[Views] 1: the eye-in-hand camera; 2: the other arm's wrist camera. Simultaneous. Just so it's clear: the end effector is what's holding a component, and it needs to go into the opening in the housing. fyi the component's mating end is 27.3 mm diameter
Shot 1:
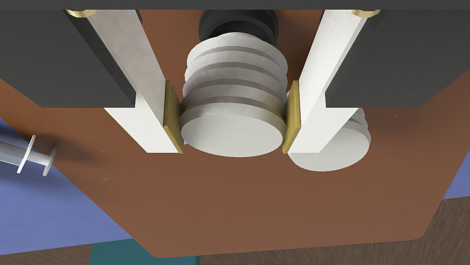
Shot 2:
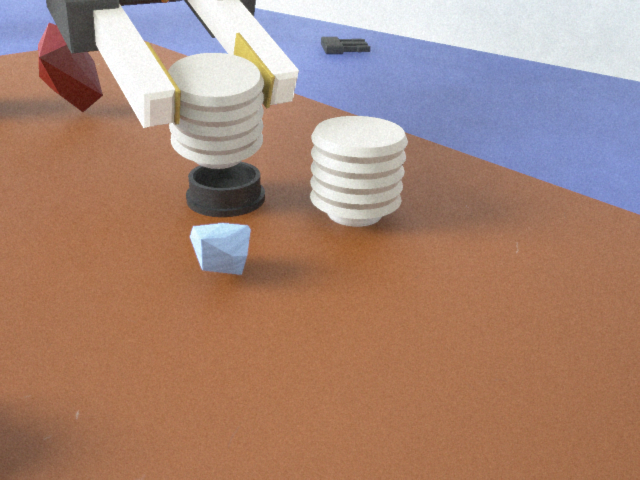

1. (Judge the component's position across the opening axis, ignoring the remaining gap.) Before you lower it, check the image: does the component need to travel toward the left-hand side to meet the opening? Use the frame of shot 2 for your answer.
No
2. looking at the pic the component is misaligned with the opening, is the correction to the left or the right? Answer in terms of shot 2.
to the right
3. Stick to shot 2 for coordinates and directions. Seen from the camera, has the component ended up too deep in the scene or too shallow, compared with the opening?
Too deep
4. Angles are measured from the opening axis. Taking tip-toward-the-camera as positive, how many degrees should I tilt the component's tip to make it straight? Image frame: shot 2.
12.5 degrees
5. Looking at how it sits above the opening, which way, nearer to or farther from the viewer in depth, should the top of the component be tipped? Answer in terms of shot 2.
Away from the viewer
